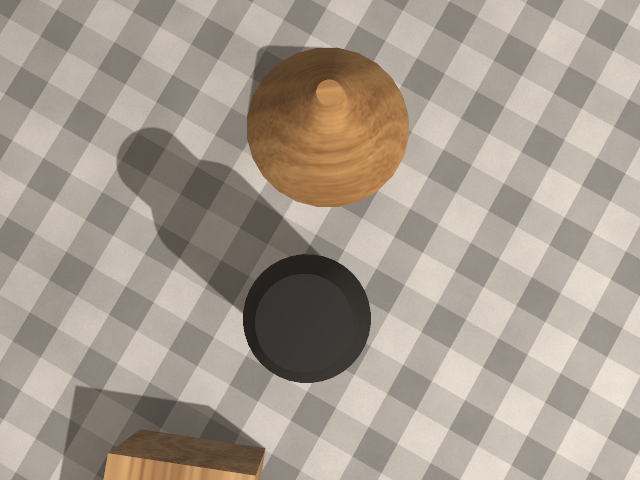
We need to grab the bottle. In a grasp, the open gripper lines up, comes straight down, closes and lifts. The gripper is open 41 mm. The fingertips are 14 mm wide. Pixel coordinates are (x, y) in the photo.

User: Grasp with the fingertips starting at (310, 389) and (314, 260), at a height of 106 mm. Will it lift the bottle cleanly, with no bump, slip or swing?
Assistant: Yes.
